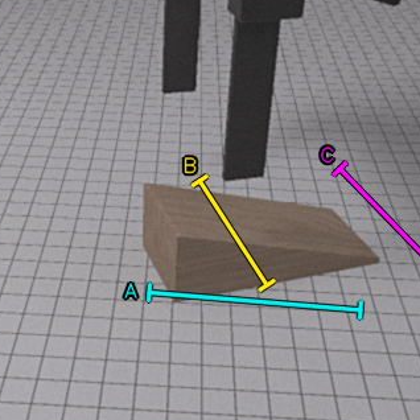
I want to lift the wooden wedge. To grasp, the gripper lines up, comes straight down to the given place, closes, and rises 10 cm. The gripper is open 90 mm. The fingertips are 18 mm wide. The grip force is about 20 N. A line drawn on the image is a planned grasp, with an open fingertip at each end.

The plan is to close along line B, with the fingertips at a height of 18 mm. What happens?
It's held firmly, and lifts cleanly.
